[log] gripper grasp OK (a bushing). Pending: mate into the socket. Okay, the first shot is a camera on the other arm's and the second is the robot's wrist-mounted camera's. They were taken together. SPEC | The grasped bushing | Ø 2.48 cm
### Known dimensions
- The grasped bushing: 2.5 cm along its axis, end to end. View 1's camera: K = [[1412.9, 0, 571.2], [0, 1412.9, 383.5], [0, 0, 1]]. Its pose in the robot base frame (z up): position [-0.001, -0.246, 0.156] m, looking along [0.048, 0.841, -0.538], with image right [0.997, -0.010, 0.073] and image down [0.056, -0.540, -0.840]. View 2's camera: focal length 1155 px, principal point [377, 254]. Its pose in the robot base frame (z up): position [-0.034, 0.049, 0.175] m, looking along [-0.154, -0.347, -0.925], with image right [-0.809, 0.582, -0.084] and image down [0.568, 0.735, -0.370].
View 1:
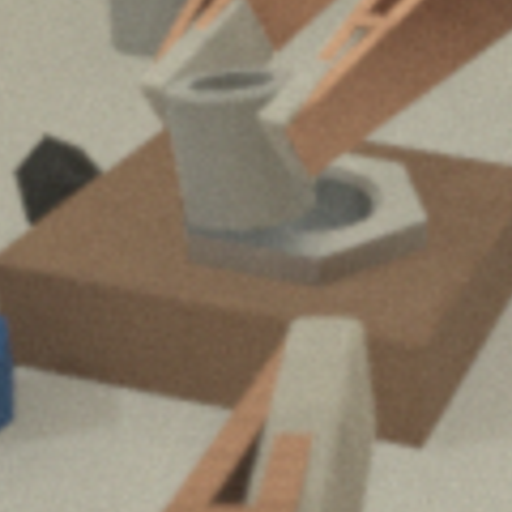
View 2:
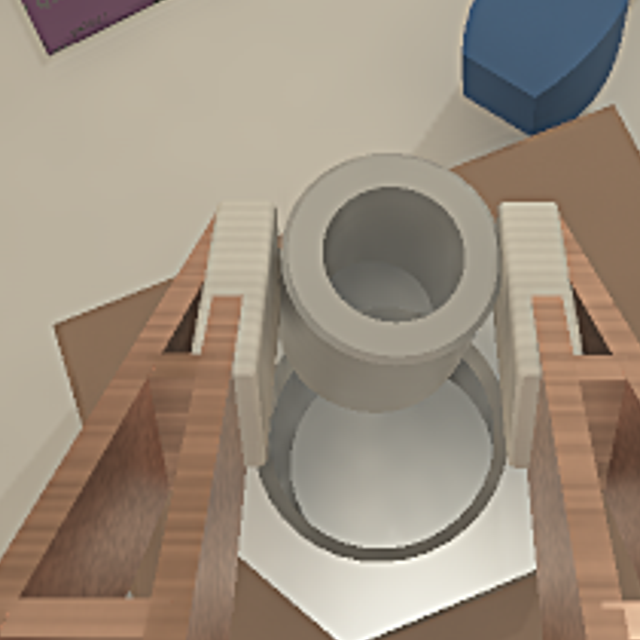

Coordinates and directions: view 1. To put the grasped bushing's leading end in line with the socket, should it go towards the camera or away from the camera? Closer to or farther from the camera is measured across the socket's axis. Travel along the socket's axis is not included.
Away
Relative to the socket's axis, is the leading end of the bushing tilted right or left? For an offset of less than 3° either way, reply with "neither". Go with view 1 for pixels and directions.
Right
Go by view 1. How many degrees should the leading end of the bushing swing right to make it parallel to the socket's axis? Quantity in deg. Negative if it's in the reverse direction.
-6
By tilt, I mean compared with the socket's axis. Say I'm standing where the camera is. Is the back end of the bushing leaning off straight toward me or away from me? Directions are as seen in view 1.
Away
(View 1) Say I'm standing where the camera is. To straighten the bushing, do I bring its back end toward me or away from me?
Toward
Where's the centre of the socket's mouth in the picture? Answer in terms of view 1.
[301, 196]
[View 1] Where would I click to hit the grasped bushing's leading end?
[251, 209]
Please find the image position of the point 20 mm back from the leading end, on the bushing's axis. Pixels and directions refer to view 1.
[235, 107]
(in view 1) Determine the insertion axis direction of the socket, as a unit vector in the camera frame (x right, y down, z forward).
[-0.07, 0.84, 0.54]
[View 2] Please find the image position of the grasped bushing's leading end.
[373, 318]
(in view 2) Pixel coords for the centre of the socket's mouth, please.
[380, 429]
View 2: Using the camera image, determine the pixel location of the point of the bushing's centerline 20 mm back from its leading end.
[389, 267]
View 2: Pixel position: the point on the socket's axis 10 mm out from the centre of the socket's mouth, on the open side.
[373, 410]
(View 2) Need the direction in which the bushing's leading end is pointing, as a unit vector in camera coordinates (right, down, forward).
[-0.09, 0.34, 0.94]
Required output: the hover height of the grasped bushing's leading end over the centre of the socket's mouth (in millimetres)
2.3 mm
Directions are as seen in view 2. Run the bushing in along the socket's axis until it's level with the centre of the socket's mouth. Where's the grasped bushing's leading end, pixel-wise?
[375, 324]
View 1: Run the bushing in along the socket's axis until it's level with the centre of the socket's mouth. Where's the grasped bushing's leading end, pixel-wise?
[252, 220]
